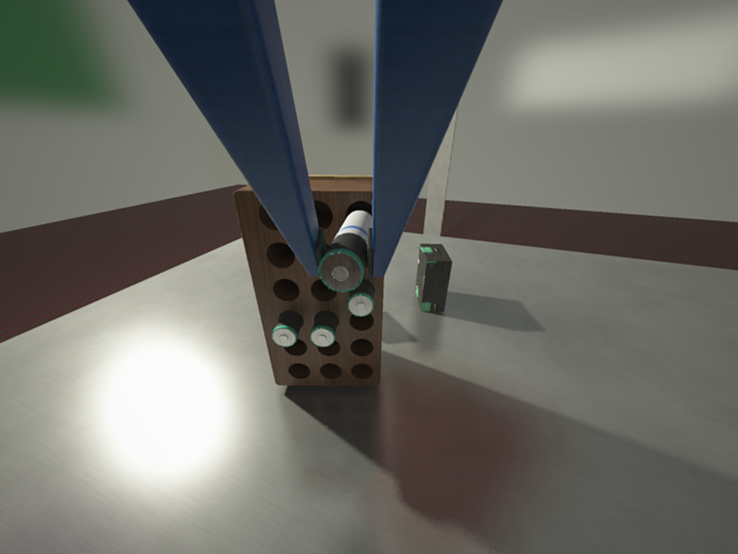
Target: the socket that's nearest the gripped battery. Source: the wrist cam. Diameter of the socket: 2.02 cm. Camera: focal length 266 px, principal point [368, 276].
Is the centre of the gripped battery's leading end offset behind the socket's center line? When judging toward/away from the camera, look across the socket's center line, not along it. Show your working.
Leading end at [360, 225], socket at [360, 216]
Gap along the axis ≈ 14.1 mm
Pushed straight in, it lands at [360, 219]
Its miss has a component of 2.7 px away from the viewer
Scale that way ≈ 1.49 px/mm
Offset = 2.7 / 1.49 = 1.8 mm
=> yes
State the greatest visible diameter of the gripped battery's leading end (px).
30
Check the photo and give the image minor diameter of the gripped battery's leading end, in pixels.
28
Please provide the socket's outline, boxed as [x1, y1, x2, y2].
[345, 200, 376, 230]
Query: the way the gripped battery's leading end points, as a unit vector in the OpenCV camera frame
[0.09, -0.46, 0.88]
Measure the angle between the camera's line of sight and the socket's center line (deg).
15
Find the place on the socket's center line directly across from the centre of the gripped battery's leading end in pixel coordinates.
[360, 222]
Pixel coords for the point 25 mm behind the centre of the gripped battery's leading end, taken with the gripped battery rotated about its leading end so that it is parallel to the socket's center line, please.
[359, 239]
